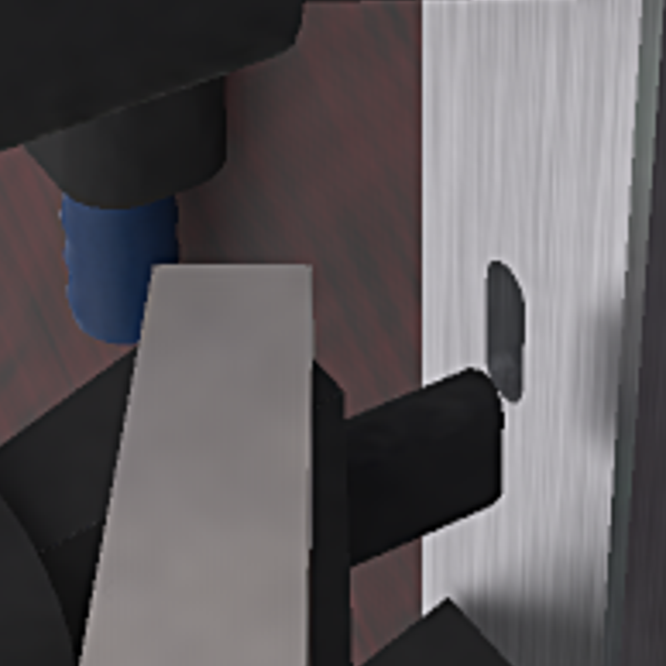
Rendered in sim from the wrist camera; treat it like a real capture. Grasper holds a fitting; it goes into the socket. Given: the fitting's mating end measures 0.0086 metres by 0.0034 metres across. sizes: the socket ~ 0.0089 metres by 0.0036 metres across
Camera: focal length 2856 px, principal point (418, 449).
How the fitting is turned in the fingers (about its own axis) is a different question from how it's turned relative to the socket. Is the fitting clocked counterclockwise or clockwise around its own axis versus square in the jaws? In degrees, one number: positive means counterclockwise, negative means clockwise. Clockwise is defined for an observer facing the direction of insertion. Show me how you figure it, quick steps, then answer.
Across its leading end, its midline runs from (468, 417) to (503, 452)
Square in the fingers, that would run from (468, 417) to (503, 452)
So it's rolled about 0°
So: 0
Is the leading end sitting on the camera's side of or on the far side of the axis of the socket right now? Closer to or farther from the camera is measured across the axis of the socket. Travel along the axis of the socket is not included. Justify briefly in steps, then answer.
Leading end at (486, 435), socket at (504, 332)
Gap along the axis ≈ 4.0 mm
Pushed straight in, it lands at (550, 408)
Its miss has a component of 13.0 px towards the camera
Scale that way ≈ 8.53 px/mm
Offset = 13.0 / 8.53 = 1.5 mm
So: camera's side
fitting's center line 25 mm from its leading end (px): (47, 623)
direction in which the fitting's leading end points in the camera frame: [0.85, -0.36, 0.39]
